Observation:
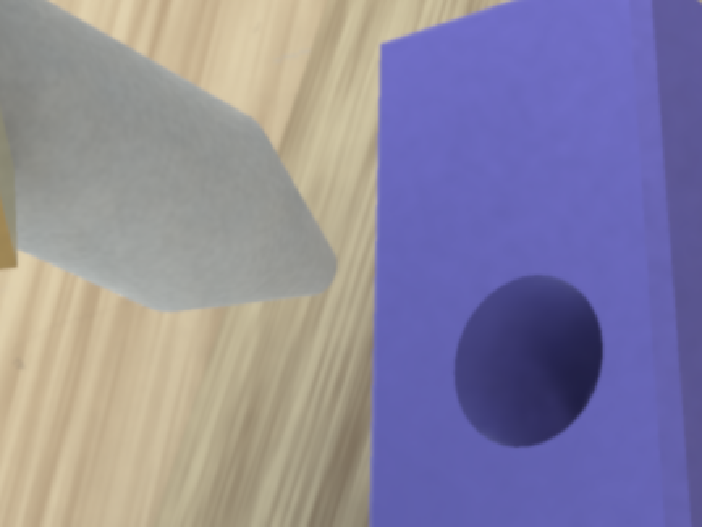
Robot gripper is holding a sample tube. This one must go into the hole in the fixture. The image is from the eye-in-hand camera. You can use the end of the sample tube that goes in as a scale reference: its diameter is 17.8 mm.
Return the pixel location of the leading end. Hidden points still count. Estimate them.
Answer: (318, 270)
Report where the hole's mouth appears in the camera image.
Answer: (526, 359)
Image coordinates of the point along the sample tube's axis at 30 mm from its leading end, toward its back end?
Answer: (70, 145)
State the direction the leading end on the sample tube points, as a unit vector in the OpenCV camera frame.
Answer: [0.65, 0.44, 0.61]
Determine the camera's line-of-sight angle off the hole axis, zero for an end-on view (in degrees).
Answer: 36°
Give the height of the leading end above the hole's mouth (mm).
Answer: 40 mm
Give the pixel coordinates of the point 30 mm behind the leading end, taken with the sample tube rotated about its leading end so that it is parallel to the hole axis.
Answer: (79, 149)
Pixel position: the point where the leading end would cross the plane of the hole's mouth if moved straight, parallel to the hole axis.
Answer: (554, 390)
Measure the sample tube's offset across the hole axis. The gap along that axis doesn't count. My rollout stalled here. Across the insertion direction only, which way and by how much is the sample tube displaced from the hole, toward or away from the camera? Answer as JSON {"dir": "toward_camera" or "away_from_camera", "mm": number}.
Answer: {"dir": "toward_camera", "mm": 5}
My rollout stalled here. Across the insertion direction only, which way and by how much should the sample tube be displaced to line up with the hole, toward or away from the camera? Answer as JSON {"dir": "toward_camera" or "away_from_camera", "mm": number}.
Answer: {"dir": "away_from_camera", "mm": 5}
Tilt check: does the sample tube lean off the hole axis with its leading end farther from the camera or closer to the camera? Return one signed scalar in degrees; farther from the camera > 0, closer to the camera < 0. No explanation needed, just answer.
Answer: -2
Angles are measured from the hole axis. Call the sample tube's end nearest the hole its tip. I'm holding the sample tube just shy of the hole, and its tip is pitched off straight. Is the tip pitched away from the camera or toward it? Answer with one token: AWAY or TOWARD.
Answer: TOWARD
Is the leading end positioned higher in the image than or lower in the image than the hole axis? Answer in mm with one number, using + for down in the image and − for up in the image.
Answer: 2
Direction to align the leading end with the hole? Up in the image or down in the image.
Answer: up
